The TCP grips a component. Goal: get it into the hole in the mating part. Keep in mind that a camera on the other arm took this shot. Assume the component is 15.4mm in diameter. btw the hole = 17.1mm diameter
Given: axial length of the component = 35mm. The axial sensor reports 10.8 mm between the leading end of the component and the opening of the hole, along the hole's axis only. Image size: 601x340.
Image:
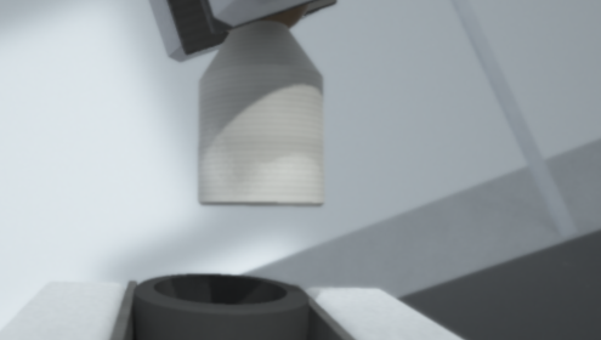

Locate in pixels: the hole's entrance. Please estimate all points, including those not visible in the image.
(219, 288)

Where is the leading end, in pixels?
(259, 206)

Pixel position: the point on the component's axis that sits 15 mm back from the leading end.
(259, 87)

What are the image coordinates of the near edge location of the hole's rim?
(216, 304)

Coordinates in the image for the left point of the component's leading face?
(201, 205)

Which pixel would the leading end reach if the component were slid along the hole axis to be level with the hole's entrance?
(258, 294)

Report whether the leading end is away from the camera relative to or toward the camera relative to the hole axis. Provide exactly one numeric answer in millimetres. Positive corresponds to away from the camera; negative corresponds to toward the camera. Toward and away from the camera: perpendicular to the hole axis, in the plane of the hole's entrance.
-2.1

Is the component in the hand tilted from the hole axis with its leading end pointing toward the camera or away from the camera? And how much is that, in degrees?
3° toward

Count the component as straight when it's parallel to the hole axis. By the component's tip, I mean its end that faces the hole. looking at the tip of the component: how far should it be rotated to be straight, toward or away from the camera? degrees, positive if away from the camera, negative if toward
+3°
